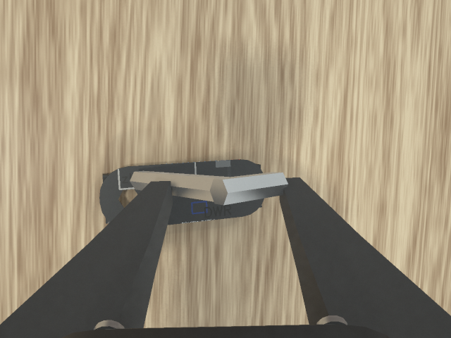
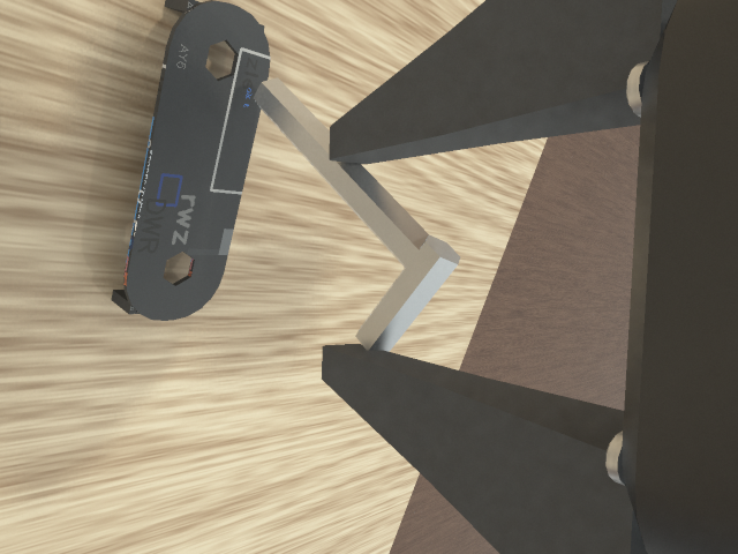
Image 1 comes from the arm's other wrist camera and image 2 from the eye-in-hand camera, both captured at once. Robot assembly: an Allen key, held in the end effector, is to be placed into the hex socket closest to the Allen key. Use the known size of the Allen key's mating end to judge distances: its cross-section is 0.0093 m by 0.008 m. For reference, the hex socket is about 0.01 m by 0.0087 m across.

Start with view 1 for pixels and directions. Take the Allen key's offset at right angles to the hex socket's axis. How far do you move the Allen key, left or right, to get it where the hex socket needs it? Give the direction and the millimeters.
4 mm left

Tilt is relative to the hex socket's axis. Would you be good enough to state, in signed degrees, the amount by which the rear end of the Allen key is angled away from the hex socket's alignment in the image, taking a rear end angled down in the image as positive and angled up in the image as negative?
-2°

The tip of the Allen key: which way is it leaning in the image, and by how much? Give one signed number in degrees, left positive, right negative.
21°

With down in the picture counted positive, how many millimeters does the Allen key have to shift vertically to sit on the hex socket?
10 mm

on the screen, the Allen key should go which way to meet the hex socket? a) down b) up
a

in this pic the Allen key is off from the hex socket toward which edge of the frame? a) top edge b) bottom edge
a
